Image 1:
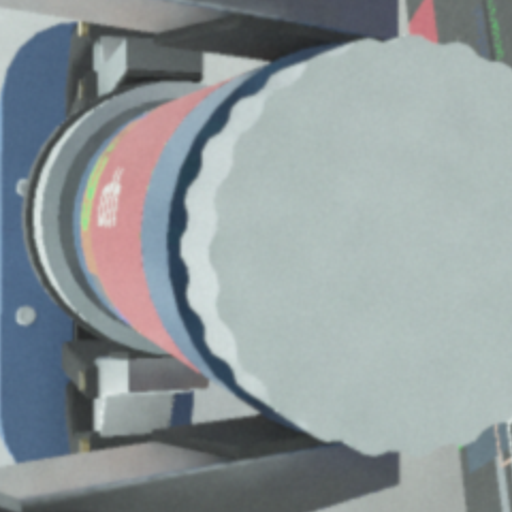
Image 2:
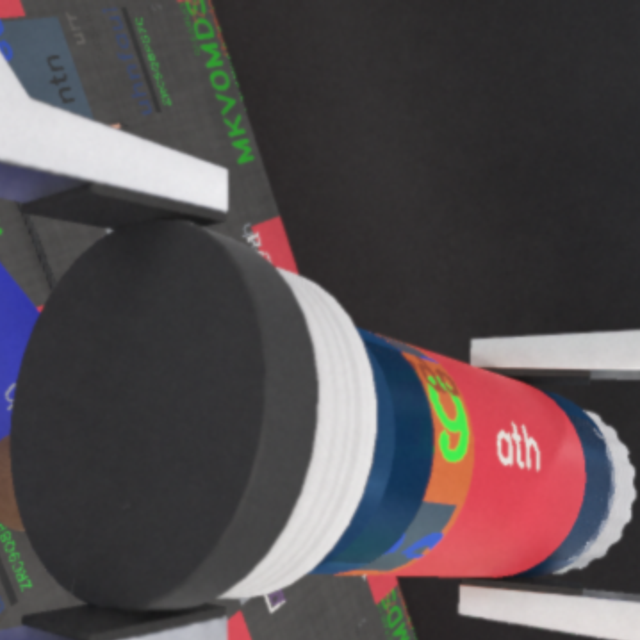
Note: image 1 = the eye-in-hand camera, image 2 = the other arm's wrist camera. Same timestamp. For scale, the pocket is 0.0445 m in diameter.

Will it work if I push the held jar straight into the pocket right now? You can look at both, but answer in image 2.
Yes. It's lined up and straight, so push it straight in.
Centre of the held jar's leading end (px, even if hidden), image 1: (195, 222)
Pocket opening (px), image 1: (183, 218)
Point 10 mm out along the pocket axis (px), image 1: (194, 219)
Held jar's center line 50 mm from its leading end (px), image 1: (274, 230)
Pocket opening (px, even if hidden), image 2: (239, 430)
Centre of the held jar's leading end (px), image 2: (276, 440)
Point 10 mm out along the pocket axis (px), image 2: (281, 438)
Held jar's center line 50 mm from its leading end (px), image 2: (440, 468)
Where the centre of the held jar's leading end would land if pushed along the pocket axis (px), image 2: (237, 433)
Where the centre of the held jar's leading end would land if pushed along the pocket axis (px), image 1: (184, 221)
